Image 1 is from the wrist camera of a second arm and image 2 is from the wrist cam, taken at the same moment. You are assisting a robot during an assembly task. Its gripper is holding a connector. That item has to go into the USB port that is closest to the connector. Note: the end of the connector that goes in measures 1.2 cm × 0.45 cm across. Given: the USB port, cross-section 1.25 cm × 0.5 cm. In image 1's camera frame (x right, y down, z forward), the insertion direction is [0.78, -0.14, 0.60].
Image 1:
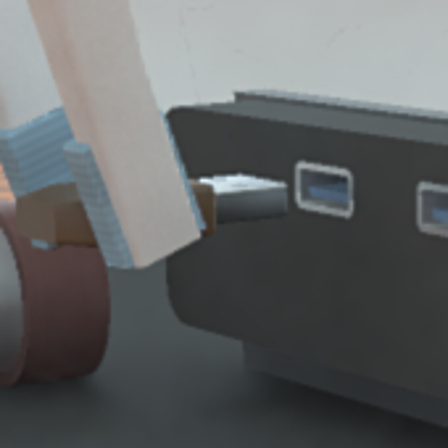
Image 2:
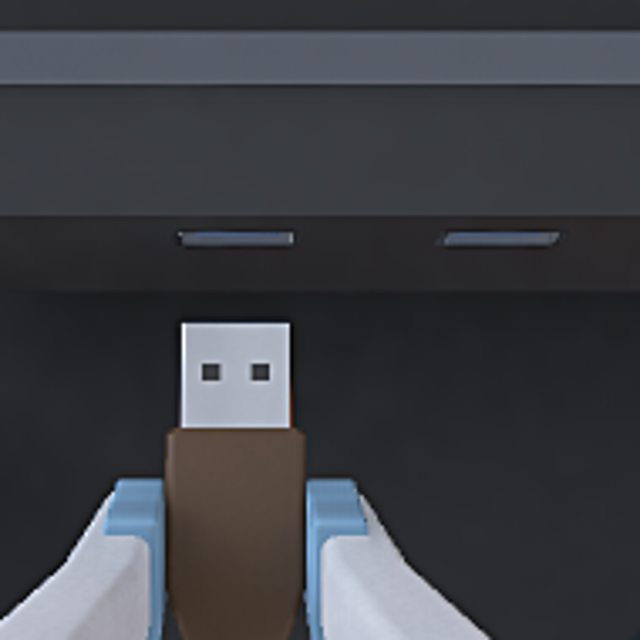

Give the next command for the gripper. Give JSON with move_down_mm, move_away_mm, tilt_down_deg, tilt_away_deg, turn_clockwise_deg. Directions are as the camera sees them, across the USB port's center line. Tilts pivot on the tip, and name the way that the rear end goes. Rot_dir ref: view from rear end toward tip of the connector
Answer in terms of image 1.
{"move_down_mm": 0.0, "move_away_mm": -0.2, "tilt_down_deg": 0, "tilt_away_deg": 0, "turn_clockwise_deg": 0}

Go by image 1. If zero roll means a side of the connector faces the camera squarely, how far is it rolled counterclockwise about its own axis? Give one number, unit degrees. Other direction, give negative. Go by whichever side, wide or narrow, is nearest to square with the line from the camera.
-9
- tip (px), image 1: (264, 195)
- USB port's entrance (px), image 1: (324, 189)
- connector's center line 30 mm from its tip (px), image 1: (69, 216)
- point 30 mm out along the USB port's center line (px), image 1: (137, 210)
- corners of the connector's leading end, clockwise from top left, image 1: (240, 175), (287, 183), (288, 216), (241, 207)
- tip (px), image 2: (235, 325)
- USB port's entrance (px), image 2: (237, 238)
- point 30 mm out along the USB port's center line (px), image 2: (237, 506)
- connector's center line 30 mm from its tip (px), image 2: (235, 598)
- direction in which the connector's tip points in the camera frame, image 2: [0.00, -0.99, 0.15]
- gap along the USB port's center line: 9.9 mm
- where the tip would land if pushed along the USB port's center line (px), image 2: (235, 238)
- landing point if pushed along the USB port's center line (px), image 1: (323, 189)
